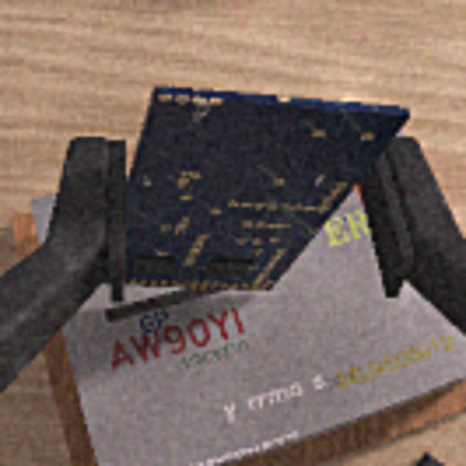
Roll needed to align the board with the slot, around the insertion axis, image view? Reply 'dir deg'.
ccw 16
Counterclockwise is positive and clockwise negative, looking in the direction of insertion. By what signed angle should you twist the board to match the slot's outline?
+16°
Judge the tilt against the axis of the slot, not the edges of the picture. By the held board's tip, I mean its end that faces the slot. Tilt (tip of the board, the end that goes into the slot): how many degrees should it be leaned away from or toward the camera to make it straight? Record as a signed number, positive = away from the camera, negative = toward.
4°
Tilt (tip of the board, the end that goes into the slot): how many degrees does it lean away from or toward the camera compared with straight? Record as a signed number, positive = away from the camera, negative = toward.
-4°
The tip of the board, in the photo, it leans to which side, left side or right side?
left
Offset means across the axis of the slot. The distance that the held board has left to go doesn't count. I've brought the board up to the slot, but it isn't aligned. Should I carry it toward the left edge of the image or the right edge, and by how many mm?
The right edge, 1.1 mm
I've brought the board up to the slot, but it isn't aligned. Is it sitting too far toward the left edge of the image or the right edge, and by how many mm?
The left edge, 1.1 mm
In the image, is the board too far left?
Yes
